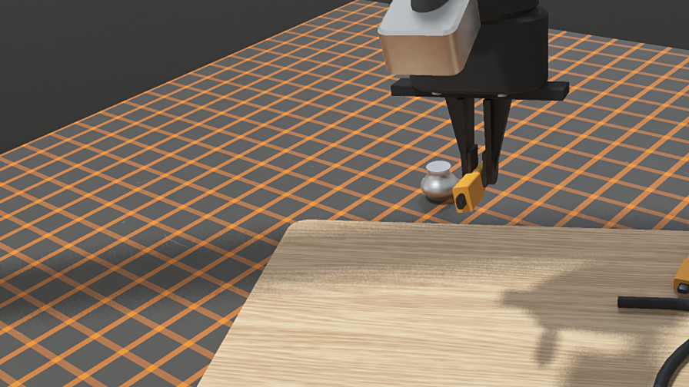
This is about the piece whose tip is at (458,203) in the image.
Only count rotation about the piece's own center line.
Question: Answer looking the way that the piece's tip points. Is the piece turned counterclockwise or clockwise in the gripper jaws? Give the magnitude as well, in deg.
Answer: 11° clockwise
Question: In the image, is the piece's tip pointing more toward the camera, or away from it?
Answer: Toward
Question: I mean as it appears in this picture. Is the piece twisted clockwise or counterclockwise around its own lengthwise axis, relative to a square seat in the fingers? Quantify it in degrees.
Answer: 11° counterclockwise
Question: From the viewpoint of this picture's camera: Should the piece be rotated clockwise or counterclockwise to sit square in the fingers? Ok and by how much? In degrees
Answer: 11° clockwise
